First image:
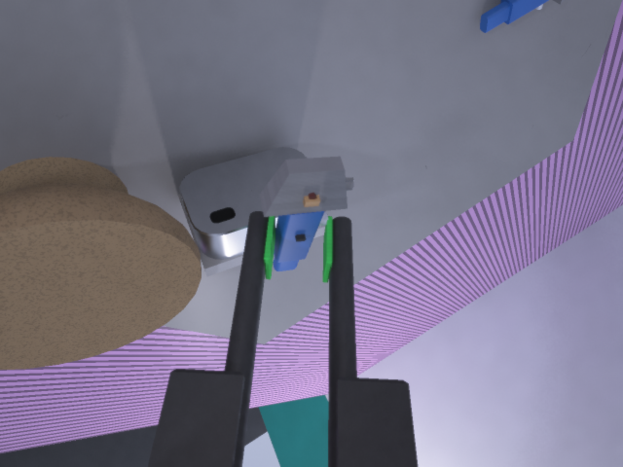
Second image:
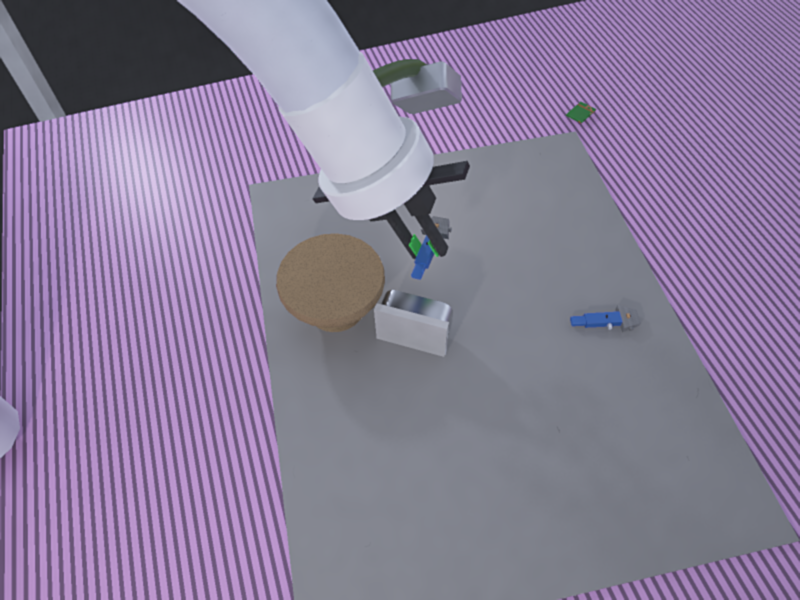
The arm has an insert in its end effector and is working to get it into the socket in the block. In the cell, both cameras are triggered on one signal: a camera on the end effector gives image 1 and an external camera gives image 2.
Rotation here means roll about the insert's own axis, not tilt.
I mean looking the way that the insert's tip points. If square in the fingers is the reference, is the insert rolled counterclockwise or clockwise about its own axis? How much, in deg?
16° counterclockwise
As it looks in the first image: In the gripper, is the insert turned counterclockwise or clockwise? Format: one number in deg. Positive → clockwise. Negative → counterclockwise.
-16
